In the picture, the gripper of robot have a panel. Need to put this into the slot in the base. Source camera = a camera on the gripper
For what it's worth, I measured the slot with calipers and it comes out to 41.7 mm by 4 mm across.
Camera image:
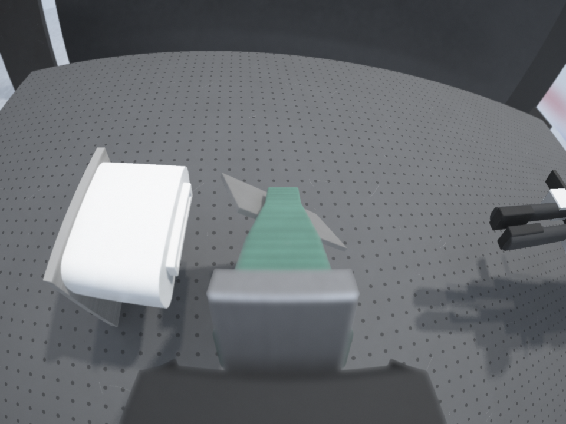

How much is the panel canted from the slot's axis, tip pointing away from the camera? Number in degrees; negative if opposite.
-27
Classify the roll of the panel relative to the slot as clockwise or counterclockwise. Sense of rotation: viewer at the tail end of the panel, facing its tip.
Clockwise
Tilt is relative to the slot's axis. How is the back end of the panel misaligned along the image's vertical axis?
Tilted down
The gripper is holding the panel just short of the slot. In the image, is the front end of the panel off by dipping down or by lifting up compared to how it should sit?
up
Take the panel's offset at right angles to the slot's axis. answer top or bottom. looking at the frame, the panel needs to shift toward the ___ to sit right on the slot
bottom
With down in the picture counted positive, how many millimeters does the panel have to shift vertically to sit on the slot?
20.1 mm
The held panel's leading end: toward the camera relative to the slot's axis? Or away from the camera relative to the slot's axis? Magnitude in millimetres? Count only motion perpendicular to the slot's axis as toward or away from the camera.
Hard to tell from this view: somewhere between 8.0 mm toward and 2.0 mm away. A closer look or another angle would help.
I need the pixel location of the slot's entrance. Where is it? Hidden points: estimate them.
x=184, y=227
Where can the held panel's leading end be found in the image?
x=228, y=190
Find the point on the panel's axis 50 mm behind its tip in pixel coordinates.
x=303, y=220
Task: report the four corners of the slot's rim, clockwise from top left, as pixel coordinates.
x=190, y=192, x=191, y=196, x=177, y=266, x=176, y=263
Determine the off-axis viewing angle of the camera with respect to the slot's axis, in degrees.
78°
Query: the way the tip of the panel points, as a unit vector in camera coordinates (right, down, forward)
[-0.77, -0.32, -0.55]
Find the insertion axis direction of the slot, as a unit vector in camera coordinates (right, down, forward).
[-0.99, -0.08, -0.13]
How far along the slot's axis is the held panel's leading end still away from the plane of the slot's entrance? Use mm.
21.3 mm
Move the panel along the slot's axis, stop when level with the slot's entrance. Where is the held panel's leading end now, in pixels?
x=186, y=187
